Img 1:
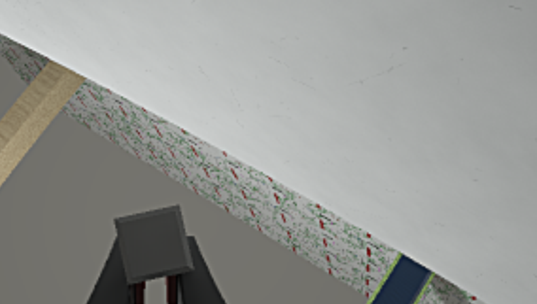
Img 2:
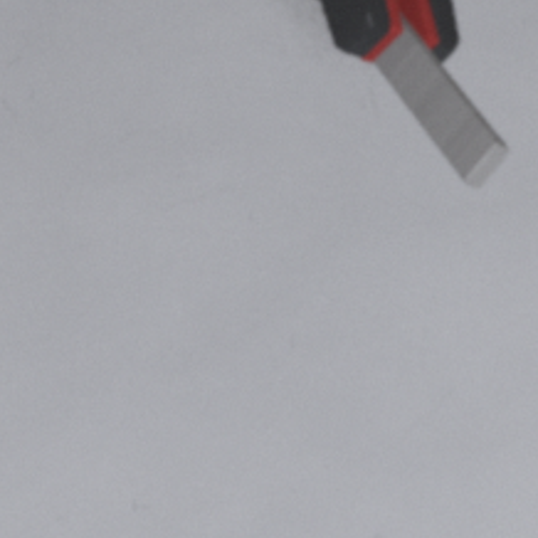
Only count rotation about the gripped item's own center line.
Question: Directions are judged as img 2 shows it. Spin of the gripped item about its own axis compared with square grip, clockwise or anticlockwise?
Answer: Clockwise
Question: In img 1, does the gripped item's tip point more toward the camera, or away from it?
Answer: Away
